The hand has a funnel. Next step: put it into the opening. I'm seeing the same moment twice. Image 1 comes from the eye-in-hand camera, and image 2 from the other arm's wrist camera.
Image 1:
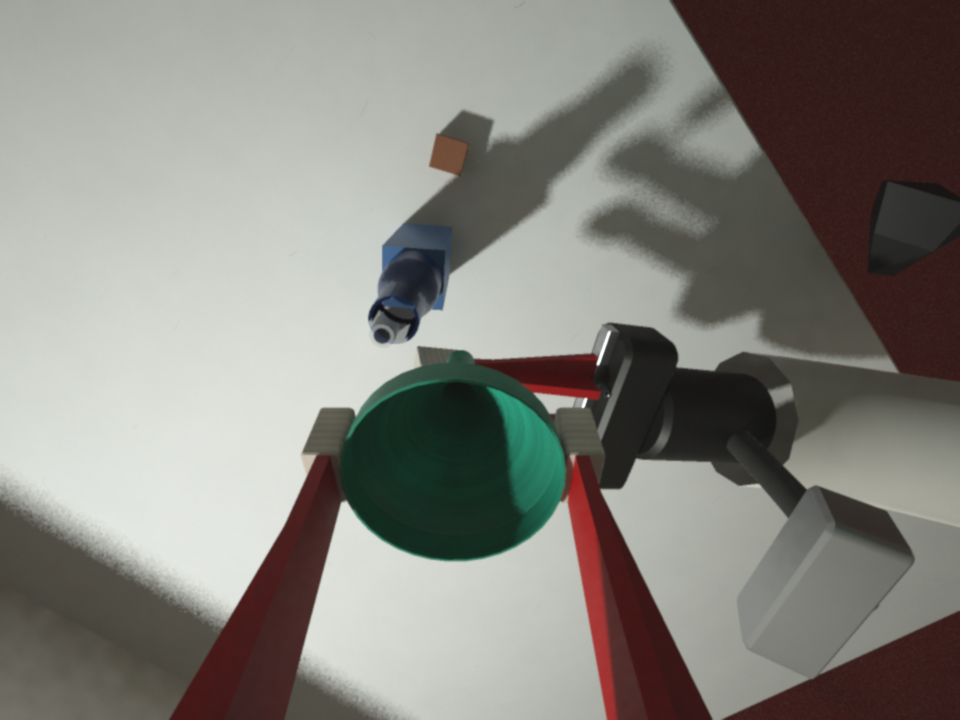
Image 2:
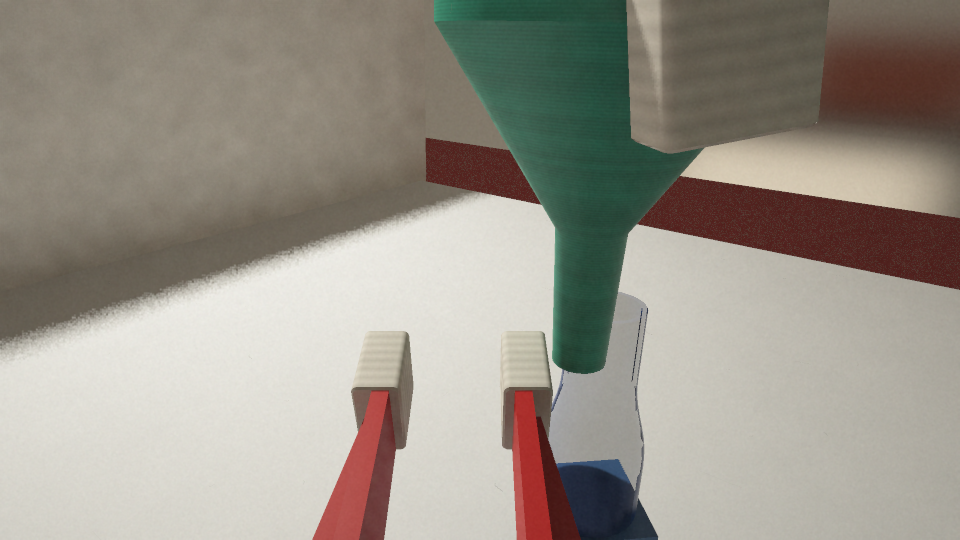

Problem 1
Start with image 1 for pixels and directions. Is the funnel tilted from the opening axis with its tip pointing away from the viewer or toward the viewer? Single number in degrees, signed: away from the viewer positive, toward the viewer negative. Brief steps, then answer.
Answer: Tip at (460, 362)
50 mm back along its center line: (456, 424)
If it were straight, that would be at (456, 424)
The difference has a component of 0.0 px toward the viewer
At about 2.54 px/mm, that's 0.0 / 2.54 = 0.0 mm
Its tail end leans asin(0.0 / 50) = 0° that way
Final answer: 0
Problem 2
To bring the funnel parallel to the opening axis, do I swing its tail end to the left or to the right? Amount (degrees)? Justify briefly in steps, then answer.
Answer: Tip at (460, 362)
50 mm back along its center line: (456, 424)
If it were straight, that would be at (456, 424)
The difference has a component of 0.0 px to the right
At about 2.94 px/mm, that's 0.0 / 2.94 = 0.0 mm
Its tail end leans asin(0.0 / 50) = 0° that way
Final answer: 0°
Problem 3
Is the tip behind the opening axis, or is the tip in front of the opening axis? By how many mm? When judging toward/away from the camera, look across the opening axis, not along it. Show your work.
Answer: Image 1: tip at (460, 362), opening at (393, 320)
Image 2: tip at (578, 359), opening at (607, 305)
Let g be the gap along the axis, d the offset away from image 1's camera, and s the offset to the right in image 1
s ≈ 31.9 mm
In image 1 it looks 4.1 mm out along the axis: 0.37 g + 0.91 d - 0.2 s = 4.1
In image 2 it looks -12.8 mm out along the axis: 0.91 g - 0.08 d - 0.41 s = -12.8
Solving: g = 1.3 mm, d = 11.0 mm
Final answer: Behind, 11.0 mm
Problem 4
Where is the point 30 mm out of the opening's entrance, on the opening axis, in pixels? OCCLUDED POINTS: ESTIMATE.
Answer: (380, 348)
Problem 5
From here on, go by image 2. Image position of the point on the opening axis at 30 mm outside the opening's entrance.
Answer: (619, 198)
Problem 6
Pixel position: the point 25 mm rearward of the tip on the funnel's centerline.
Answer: (588, 254)
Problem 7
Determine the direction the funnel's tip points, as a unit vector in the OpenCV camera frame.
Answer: [-0.02, 0.93, 0.37]
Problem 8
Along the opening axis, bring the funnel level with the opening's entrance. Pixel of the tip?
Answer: (578, 363)
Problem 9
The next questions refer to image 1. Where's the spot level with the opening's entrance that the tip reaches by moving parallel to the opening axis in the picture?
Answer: (460, 361)
